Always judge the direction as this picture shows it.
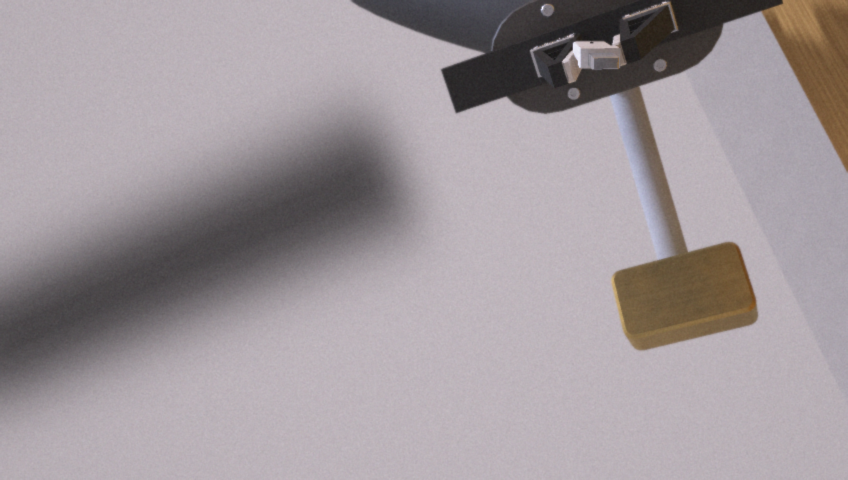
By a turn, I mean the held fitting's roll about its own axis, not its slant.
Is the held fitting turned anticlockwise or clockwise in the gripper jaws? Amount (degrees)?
clockwise, 19°
